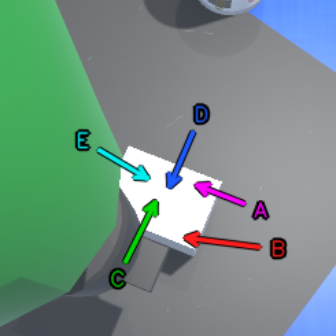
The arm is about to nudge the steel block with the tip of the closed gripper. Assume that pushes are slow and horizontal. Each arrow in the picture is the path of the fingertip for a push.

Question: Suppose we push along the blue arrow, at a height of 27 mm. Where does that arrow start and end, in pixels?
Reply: From (192, 132) to (169, 186)

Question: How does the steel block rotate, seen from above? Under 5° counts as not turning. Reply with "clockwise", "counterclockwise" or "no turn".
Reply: no turn
